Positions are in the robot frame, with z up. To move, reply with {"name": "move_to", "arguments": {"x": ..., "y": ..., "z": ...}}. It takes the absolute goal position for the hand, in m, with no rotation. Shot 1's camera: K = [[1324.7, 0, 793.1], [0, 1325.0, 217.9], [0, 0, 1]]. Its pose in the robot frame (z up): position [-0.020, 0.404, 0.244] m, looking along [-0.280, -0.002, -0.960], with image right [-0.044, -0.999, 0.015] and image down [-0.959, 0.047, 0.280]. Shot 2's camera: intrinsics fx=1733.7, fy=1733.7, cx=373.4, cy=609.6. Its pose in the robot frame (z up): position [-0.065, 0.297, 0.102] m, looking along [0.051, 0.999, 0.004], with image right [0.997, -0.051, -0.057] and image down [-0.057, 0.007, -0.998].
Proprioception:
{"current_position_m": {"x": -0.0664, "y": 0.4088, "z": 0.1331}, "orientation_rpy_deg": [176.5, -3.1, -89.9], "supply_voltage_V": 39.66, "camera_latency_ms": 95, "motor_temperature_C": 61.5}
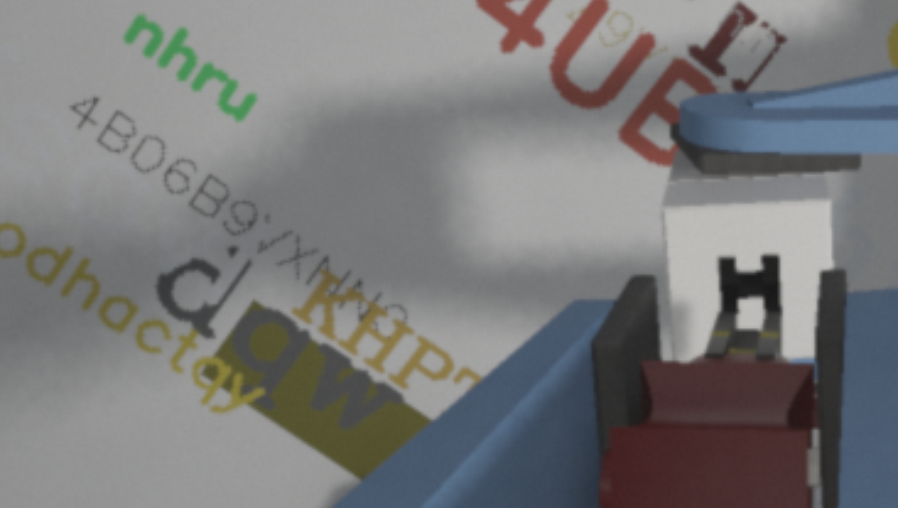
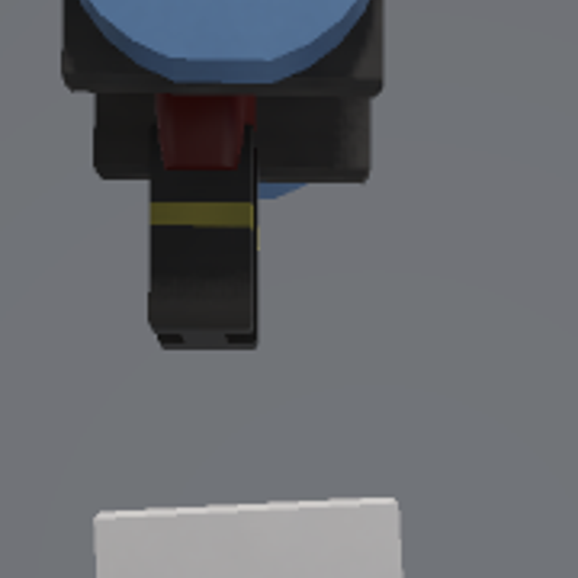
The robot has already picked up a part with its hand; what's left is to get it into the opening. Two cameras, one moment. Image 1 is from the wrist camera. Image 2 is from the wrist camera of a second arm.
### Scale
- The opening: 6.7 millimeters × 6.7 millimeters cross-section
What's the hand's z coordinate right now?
0.1331 m
